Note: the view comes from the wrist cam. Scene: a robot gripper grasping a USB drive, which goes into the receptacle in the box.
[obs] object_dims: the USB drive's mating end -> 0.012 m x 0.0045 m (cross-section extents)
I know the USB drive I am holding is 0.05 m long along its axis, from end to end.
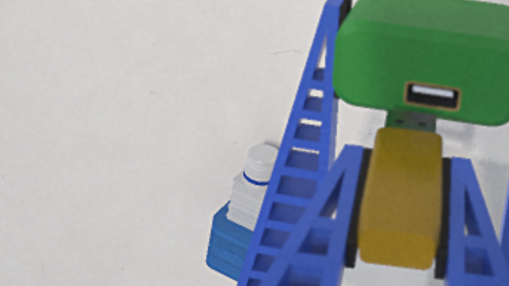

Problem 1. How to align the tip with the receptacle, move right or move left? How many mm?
right, 3.5 mm

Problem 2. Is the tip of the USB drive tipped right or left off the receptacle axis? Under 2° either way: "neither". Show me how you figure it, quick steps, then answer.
Tip at (411, 120)
30 mm back along its center line: (403, 189)
If it were straight, that would be at (392, 187)
The difference has a component of 10.9 px right
At about 4.92 px/mm, that's 10.9 / 4.92 = 2.2 mm
Its tail end leans asin(2.2 / 30) = 4° that way, so its tip points left
So: left

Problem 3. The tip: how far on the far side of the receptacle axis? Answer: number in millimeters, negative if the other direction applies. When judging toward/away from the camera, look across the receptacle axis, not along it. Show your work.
Tip at (411, 120), receptacle at (432, 96)
Gap along the axis ≈ 3.4 mm
Pushed straight in, it lands at (412, 113)
Its miss has a component of 21.9 px farther from the camera
Scale that way ≈ 3.71 px/mm
Offset = 21.9 / 3.71 = 5.9 mm
So: 5.9
